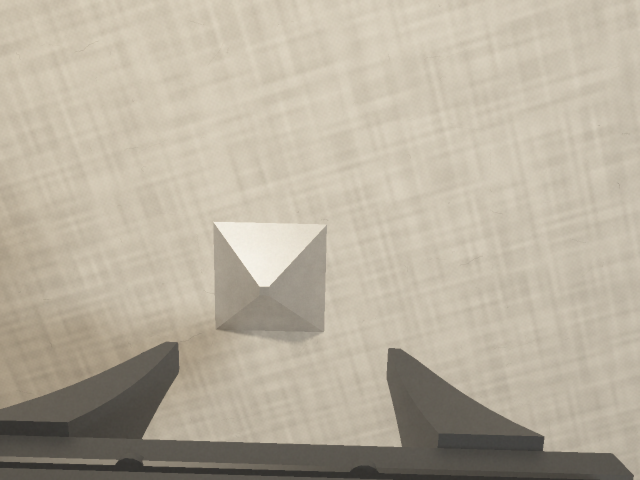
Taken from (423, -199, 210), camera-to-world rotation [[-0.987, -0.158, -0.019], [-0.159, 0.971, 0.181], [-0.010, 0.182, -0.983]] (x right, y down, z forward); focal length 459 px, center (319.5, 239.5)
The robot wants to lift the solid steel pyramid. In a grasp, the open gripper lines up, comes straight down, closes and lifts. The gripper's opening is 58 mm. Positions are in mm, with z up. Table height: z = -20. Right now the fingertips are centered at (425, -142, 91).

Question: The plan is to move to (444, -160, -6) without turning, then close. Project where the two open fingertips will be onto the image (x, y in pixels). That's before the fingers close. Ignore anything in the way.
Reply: (206, 228) and (328, 231)

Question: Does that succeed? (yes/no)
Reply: no

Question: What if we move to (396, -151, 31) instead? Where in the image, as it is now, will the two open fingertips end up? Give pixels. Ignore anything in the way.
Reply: (299, 281) and (443, 285)

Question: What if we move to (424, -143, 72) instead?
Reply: (202, 326) and (384, 331)

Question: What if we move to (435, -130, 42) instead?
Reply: (190, 327) and (339, 331)

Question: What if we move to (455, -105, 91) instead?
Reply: (64, 456) and (263, 462)

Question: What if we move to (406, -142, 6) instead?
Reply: (277, 283) and (403, 287)
